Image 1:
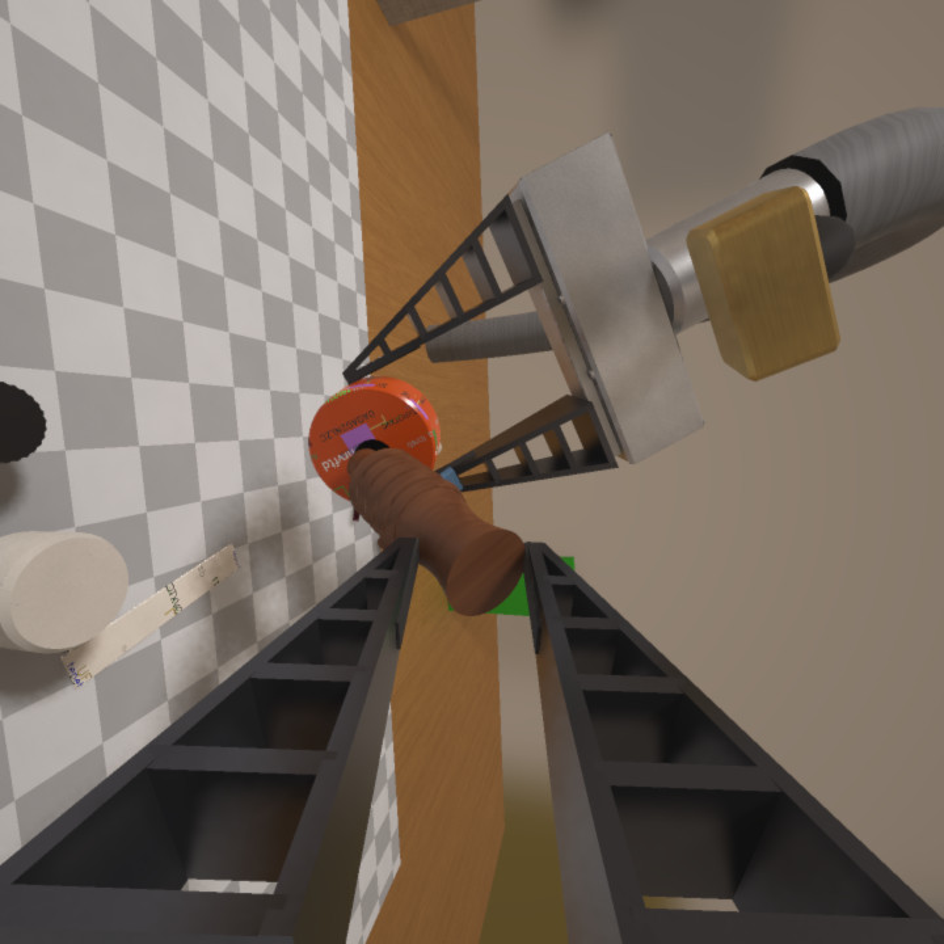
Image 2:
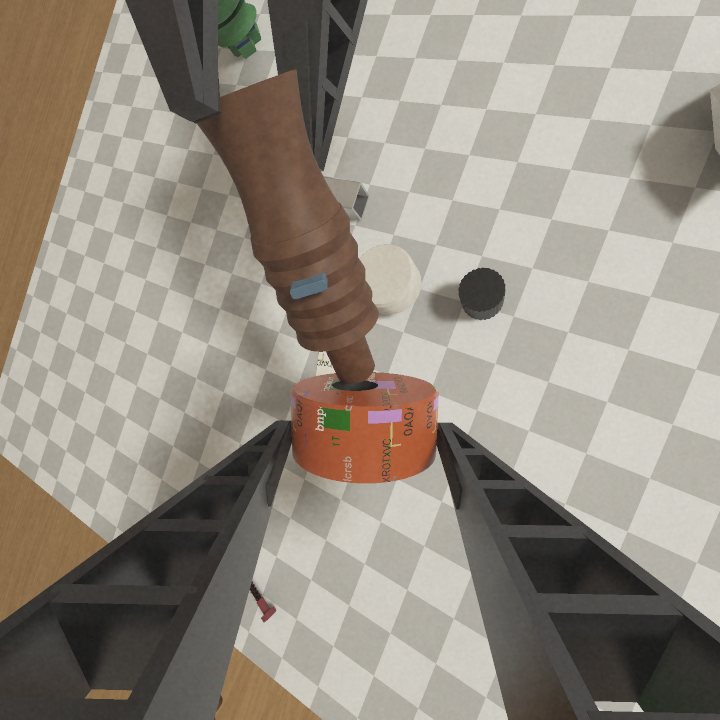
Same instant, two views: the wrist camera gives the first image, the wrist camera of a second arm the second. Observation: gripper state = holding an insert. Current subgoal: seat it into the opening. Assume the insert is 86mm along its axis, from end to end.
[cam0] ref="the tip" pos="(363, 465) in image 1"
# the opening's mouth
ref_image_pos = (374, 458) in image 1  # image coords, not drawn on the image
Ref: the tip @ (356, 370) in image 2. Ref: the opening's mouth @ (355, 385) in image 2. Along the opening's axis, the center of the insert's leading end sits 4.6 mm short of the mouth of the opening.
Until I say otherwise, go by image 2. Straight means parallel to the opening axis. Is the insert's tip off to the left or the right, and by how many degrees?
The right, 17°
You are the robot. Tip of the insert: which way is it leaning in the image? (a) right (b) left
a
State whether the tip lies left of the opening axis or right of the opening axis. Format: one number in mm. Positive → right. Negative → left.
0.4
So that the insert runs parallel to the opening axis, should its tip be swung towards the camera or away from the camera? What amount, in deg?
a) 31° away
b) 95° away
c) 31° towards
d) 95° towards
c
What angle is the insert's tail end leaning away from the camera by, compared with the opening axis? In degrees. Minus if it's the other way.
-31
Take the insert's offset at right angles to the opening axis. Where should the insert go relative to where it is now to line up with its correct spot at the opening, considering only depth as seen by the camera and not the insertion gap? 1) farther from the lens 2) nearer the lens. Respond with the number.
2
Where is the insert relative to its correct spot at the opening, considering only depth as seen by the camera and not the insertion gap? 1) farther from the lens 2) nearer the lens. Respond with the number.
1
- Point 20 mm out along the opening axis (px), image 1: (362, 477)
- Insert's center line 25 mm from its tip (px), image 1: (390, 488)
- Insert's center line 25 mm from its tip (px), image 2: (333, 315)
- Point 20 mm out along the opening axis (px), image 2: (355, 329)
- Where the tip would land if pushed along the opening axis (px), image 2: (356, 382)
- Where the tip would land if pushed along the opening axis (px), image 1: (366, 461)
